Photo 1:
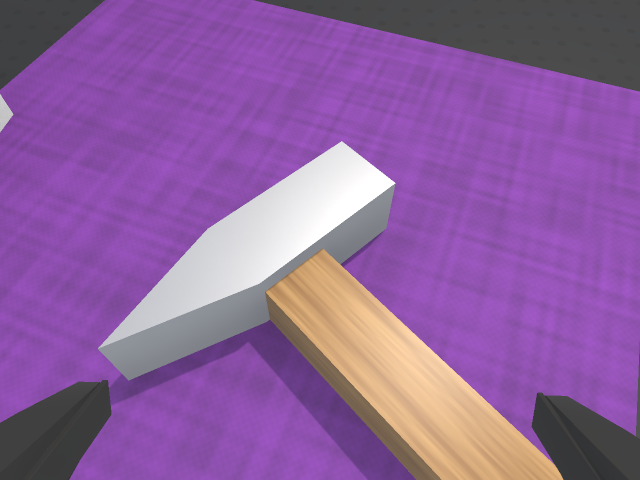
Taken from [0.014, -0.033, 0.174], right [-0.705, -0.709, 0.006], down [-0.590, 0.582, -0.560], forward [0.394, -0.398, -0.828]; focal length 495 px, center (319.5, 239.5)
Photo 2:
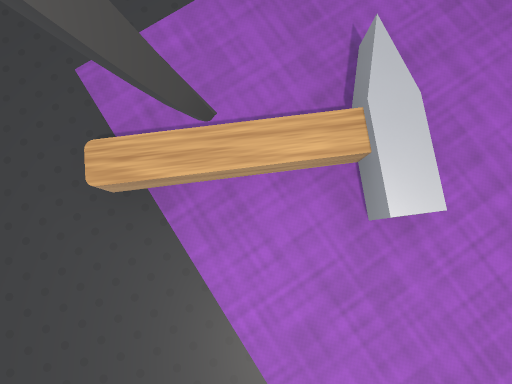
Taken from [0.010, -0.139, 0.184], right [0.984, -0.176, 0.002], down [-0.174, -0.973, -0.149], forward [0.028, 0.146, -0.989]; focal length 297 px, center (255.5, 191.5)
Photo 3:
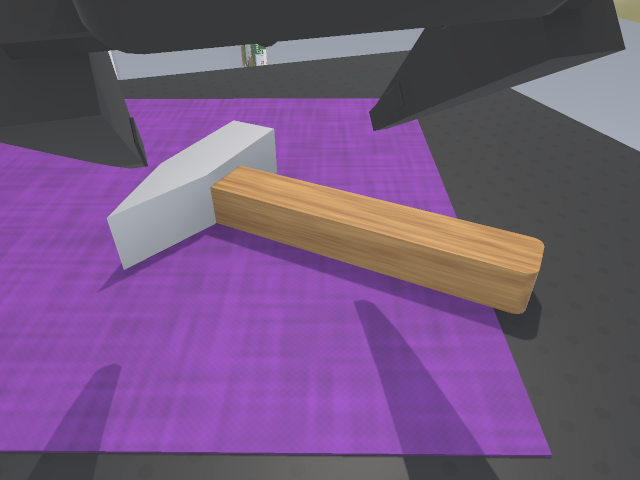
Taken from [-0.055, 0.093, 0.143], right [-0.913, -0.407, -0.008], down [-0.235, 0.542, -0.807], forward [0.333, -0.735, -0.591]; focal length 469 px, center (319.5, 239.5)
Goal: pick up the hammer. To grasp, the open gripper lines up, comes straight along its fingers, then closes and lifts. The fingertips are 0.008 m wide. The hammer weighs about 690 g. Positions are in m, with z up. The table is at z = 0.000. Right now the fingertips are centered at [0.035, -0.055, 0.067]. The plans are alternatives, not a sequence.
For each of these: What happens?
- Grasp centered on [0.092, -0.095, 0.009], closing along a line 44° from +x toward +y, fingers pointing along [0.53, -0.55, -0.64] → A finger hits the hammer on the way in.
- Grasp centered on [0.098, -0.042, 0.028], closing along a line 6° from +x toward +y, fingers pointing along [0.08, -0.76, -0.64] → It swings in the fingers, since they grip too far from its center of mass.
